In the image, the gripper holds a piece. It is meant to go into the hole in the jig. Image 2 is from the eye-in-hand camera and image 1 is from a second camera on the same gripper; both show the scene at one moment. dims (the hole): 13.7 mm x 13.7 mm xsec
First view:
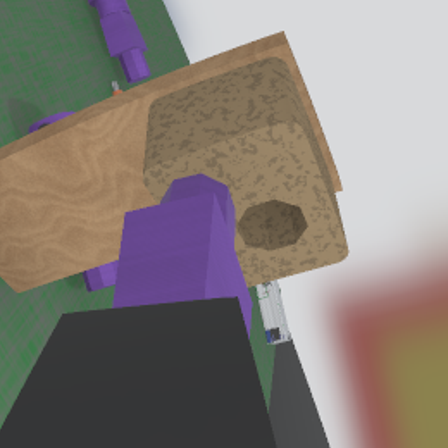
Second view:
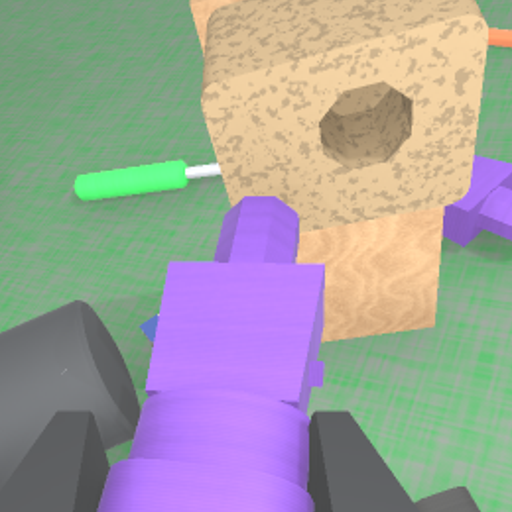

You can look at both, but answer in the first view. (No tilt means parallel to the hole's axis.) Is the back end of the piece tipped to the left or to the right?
left
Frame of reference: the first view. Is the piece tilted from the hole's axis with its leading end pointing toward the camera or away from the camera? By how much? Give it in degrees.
Away, 8.3°
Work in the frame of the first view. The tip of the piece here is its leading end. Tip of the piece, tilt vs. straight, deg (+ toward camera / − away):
-8.3°
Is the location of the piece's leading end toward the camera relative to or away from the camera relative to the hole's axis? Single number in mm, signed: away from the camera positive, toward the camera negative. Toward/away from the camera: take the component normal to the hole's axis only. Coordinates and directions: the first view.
-14
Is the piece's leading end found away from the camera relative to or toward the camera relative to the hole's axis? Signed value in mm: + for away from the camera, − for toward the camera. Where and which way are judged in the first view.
-14
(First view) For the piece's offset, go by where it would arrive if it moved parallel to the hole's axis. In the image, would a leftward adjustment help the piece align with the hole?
No
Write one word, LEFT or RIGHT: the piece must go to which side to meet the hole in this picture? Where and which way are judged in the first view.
RIGHT
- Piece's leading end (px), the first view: (198, 203)
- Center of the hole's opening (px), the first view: (272, 226)
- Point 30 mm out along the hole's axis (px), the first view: (286, 350)
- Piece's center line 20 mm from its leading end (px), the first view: (190, 277)
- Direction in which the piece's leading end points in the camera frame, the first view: [0.09, -0.72, 0.69]
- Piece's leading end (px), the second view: (262, 224)
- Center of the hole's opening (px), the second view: (365, 128)
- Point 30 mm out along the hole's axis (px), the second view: (393, 267)
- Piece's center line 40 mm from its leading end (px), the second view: (222, 434)
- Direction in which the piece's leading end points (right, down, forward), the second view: [0.19, -0.85, 0.50]
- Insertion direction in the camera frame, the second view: [0.04, -0.84, 0.55]
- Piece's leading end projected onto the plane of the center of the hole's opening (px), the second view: (262, 196)
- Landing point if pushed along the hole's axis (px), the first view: (197, 176)
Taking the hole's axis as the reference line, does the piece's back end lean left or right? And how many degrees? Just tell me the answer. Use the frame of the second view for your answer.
Left, 8.8°
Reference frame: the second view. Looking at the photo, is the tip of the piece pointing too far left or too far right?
It's pointing too far right.
